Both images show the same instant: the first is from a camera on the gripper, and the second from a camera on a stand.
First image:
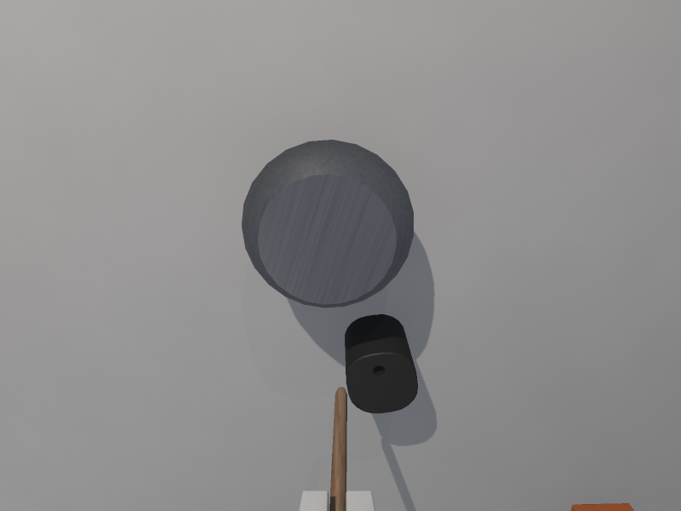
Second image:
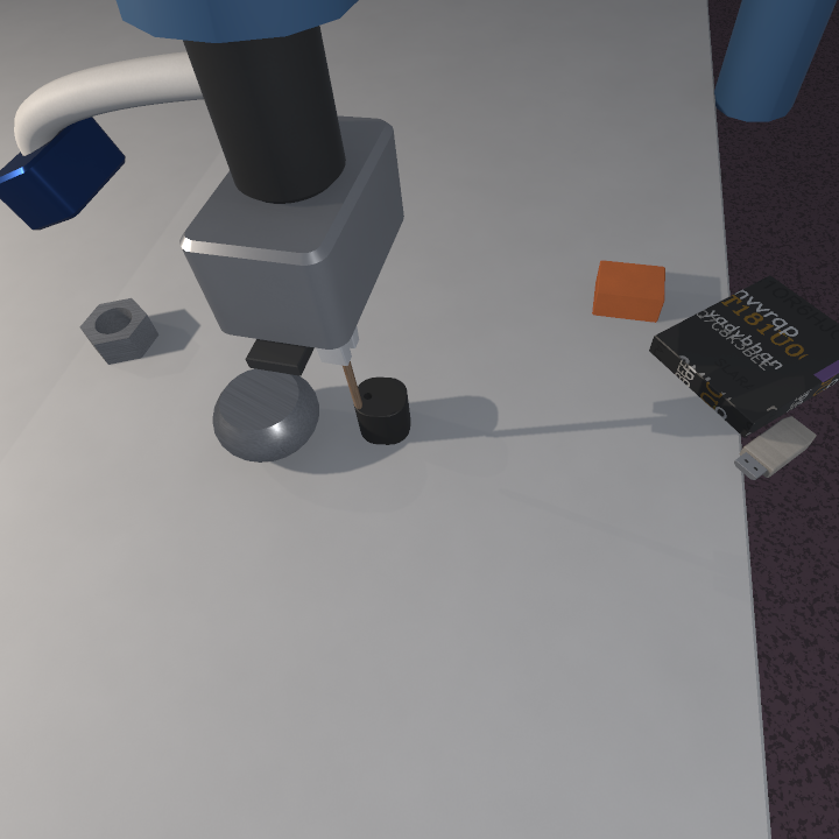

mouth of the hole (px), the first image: (379, 370)
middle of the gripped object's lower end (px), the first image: (341, 390)
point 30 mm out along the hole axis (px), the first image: (388, 430)
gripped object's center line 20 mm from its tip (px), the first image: (340, 431)
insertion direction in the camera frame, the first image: [0.00, -0.38, 0.93]
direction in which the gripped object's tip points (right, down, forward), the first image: [0.03, -0.36, 0.93]
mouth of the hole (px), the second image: (368, 396)
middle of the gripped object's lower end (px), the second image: (359, 407)
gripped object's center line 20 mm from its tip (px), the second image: (352, 384)
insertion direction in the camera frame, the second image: [0.06, 0.58, 0.81]
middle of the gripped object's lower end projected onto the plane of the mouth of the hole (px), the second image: (361, 417)
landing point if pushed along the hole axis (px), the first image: (341, 373)
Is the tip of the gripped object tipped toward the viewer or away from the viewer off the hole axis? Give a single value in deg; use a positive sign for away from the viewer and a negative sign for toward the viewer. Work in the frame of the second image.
1
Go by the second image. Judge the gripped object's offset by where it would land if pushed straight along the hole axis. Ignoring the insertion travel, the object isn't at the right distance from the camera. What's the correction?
Move it farther from the camera.
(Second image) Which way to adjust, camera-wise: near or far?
Far.
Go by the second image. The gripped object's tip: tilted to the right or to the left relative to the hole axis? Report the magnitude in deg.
2° right
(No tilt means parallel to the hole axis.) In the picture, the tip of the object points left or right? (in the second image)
right
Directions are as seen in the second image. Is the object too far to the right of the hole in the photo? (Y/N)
N
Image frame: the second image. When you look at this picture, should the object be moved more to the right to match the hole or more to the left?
right
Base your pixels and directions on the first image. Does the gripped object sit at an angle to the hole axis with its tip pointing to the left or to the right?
right
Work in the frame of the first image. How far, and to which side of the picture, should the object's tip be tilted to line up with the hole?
2° to the left
